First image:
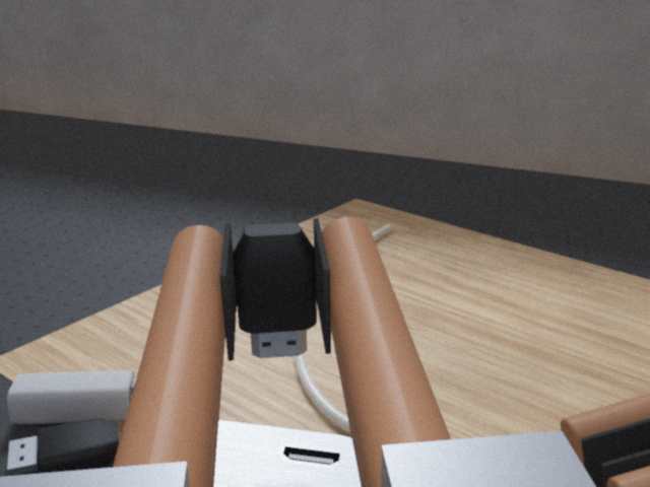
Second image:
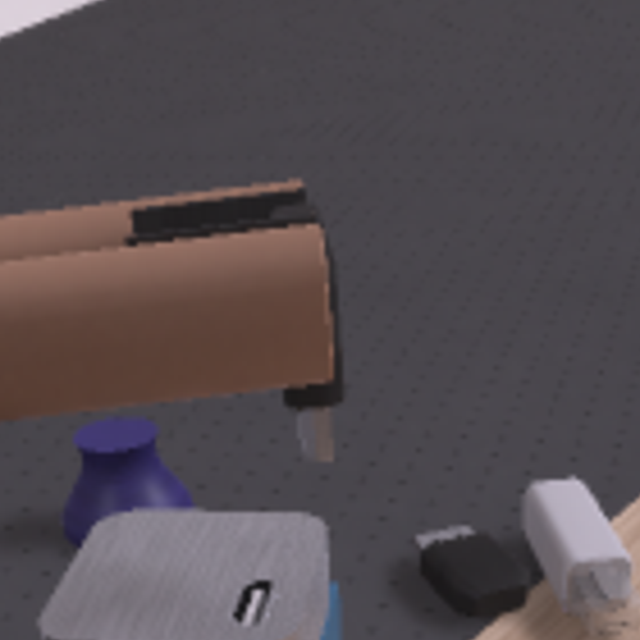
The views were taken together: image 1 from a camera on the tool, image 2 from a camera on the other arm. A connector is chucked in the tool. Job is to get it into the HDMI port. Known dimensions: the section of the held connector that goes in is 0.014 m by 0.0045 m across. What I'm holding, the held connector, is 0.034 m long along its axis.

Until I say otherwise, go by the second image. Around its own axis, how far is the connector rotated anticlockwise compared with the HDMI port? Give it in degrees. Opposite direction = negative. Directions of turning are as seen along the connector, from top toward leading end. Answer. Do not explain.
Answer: 13
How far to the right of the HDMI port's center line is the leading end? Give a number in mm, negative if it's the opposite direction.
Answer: 12.4
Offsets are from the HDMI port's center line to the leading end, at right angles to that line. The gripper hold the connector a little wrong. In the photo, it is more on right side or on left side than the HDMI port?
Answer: Right side
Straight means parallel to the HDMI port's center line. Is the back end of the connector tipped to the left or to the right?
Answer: left
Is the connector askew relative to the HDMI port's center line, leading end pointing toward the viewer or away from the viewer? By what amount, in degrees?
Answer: Toward, 4°
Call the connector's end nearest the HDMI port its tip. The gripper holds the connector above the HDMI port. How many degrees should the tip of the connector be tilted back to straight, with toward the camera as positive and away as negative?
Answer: -4°
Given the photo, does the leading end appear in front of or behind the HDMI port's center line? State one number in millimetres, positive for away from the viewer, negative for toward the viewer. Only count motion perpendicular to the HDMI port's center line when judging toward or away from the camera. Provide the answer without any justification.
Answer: 8.3
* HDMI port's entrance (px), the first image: (311, 456)
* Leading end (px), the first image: (279, 352)
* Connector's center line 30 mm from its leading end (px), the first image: (273, 246)
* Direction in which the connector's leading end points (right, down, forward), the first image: [0.02, 0.90, 0.43]
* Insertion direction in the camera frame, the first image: [-0.04, 0.92, 0.40]
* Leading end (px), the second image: (316, 447)
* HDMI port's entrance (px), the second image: (252, 602)
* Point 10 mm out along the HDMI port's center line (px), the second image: (247, 548)
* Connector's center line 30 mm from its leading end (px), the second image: (299, 245)
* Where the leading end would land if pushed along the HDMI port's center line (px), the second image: (322, 573)
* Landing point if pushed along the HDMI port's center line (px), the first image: (278, 424)
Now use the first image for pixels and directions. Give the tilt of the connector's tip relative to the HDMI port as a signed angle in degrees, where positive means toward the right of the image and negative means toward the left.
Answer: +4°
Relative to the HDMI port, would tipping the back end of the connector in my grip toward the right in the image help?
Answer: Yes
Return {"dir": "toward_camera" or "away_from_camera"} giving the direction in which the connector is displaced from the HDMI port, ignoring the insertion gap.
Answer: {"dir": "away_from_camera"}
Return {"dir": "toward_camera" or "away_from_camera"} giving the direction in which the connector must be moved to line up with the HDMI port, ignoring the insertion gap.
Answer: {"dir": "toward_camera"}
